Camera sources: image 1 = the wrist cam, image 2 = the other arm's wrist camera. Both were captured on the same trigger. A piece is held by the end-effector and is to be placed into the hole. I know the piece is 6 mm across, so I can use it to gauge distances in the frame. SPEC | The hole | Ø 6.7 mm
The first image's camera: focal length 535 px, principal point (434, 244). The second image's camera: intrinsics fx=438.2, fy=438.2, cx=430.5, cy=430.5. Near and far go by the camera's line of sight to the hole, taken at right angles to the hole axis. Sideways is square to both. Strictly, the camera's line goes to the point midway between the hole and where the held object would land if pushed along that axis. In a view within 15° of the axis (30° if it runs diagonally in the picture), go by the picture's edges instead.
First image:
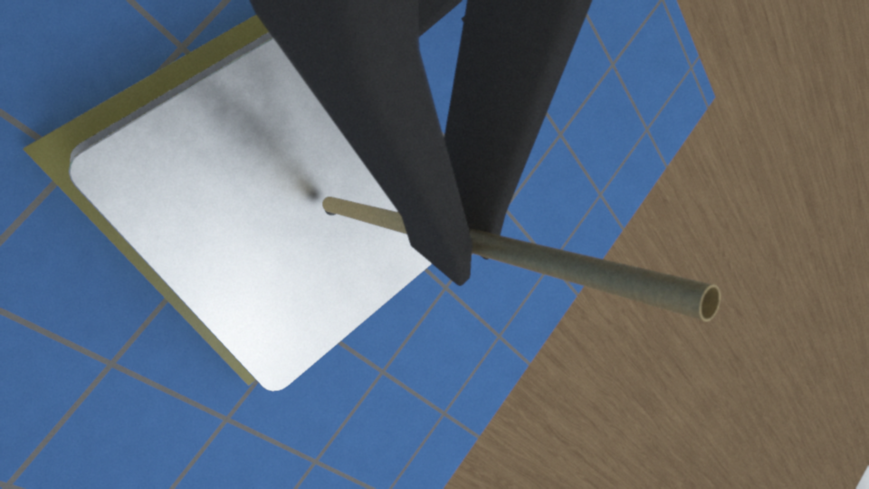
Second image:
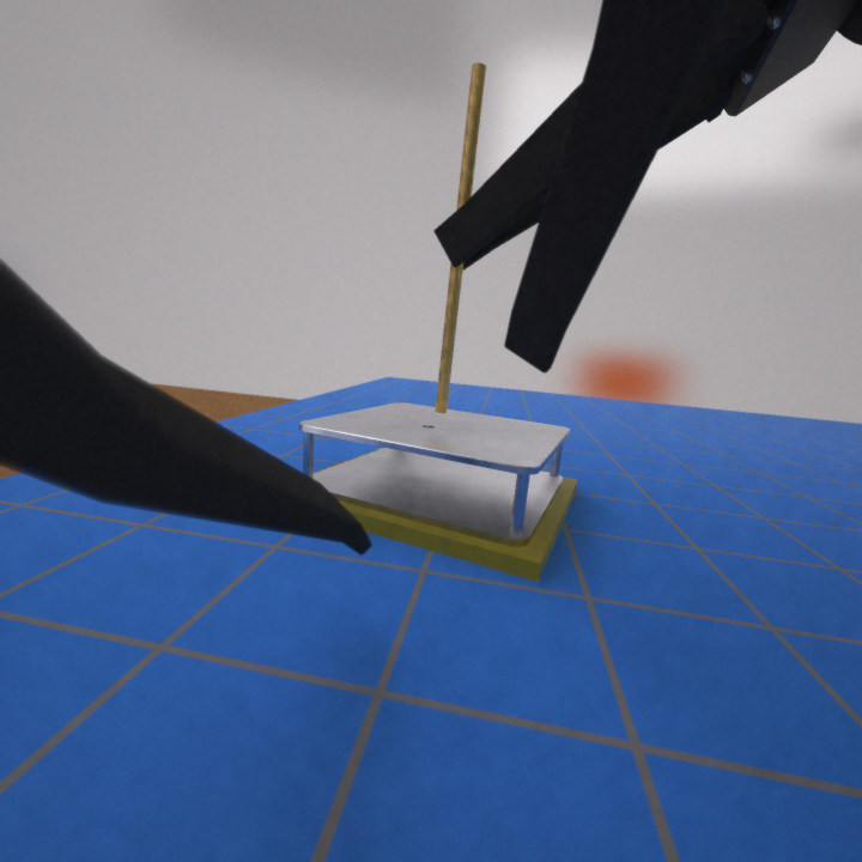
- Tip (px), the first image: (329, 204)
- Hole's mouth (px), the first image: (332, 207)
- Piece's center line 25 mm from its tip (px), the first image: (358, 211)
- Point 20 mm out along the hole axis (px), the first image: (352, 217)
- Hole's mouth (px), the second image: (428, 426)
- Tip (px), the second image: (440, 411)
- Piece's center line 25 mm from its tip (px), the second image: (446, 363)
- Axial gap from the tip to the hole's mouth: 8 mm
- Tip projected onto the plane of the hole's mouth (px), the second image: (439, 427)
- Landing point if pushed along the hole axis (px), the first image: (321, 200)

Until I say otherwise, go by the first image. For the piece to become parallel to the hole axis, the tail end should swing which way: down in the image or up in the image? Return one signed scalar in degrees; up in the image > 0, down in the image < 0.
-4.5

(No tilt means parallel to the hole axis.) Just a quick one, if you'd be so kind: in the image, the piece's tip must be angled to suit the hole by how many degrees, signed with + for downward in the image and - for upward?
-4.5°

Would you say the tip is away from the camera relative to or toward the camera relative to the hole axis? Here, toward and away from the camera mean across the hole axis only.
Toward

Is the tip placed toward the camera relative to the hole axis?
Yes
